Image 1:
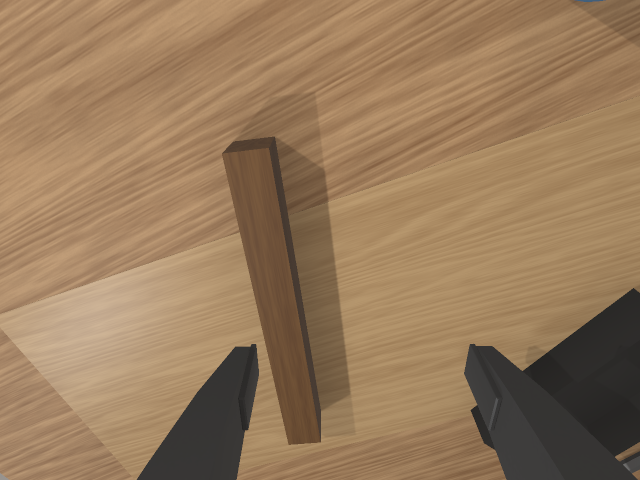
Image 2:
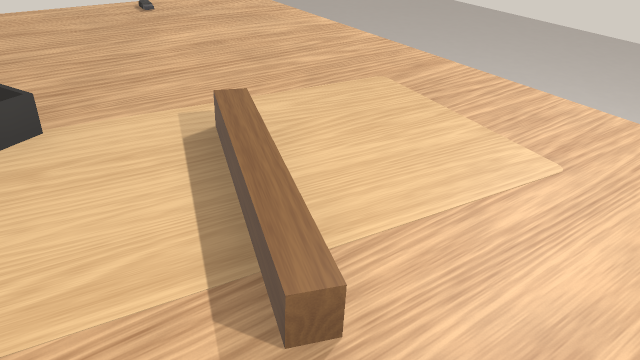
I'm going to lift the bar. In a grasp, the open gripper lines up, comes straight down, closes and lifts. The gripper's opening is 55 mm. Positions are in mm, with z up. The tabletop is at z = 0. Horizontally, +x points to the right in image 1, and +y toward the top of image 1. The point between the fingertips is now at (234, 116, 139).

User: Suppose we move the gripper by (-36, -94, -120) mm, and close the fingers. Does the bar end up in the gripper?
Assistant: Yes.

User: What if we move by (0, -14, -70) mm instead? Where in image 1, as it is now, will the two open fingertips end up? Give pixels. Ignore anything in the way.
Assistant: (283, 269) and (409, 269)

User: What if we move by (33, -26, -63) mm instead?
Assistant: (359, 303) and (486, 303)

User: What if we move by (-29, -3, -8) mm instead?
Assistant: (160, 345) and (353, 345)

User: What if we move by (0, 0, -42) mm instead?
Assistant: (274, 277) and (428, 276)
